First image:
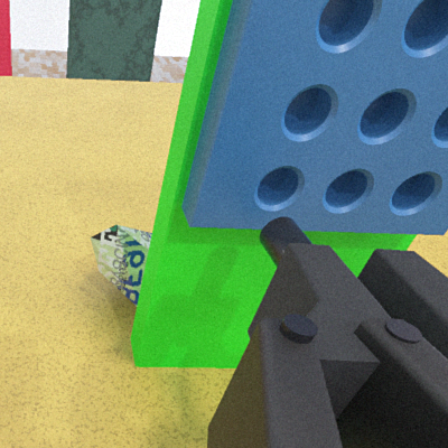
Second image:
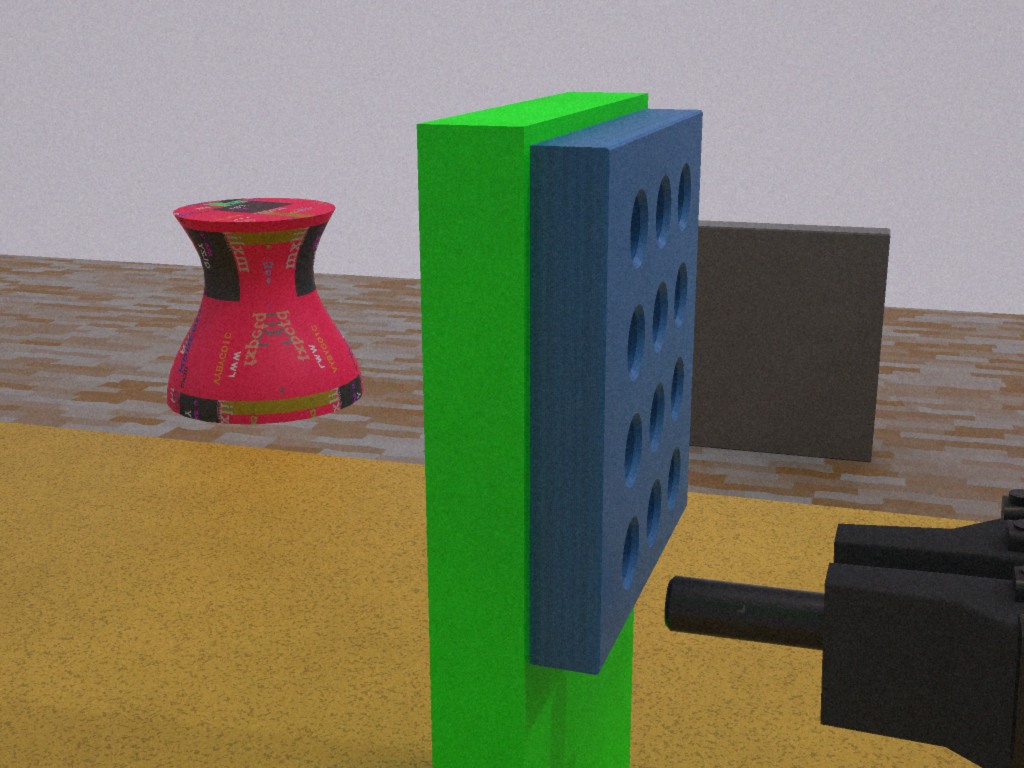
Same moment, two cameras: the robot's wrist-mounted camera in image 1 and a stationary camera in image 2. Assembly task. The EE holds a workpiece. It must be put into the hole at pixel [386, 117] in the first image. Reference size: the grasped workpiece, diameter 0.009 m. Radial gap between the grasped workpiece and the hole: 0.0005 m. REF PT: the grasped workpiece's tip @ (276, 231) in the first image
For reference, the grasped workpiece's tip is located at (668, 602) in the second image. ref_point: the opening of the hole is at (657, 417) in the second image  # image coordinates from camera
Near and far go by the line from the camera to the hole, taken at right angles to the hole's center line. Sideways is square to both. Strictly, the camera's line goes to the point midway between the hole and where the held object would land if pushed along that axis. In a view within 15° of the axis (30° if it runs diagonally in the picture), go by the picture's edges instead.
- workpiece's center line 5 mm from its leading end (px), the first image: (284, 242)
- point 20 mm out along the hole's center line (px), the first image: (441, 155)
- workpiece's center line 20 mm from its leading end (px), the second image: (793, 617)
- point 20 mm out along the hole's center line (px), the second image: (775, 428)
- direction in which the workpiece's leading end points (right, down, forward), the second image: [-0.96, -0.07, 0.27]
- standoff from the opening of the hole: 6 mm
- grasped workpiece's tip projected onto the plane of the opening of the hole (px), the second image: (629, 596)
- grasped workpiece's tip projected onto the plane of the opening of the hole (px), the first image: (267, 217)
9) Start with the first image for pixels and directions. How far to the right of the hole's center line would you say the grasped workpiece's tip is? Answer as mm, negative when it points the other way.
-31
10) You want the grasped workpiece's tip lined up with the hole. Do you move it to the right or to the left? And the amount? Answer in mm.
right, 31 mm
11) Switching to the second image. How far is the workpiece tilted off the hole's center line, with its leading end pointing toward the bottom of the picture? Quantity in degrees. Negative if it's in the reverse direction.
1.0
